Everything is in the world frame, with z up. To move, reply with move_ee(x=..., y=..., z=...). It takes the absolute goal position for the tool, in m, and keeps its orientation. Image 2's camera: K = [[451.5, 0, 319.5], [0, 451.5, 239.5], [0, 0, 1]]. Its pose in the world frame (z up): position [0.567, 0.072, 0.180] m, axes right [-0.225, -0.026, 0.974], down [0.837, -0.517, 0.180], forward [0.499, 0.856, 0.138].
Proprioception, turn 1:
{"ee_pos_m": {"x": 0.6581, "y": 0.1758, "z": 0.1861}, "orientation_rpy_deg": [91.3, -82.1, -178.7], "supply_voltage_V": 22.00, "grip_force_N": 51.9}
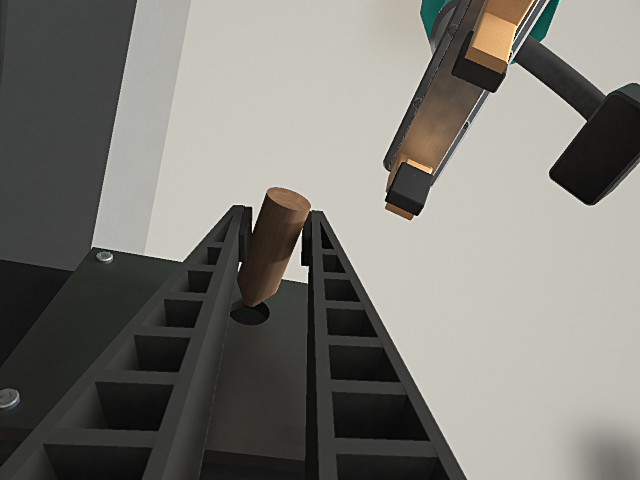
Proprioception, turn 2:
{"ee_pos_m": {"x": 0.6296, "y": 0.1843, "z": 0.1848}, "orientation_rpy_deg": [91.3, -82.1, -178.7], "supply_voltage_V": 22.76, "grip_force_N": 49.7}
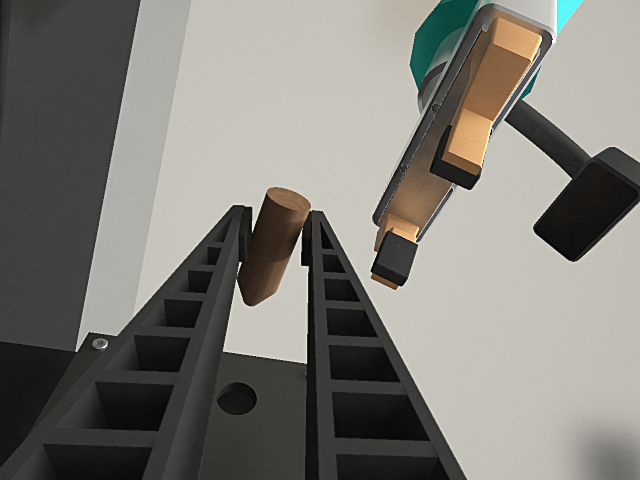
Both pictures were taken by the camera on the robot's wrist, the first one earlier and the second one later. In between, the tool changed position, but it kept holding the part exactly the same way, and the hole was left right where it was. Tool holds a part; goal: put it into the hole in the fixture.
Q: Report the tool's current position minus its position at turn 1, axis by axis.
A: {"x": -0.0285, "y": 0.0085, "z": -0.0013}
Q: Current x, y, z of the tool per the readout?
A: {"x": 0.6296, "y": 0.1843, "z": 0.1848}
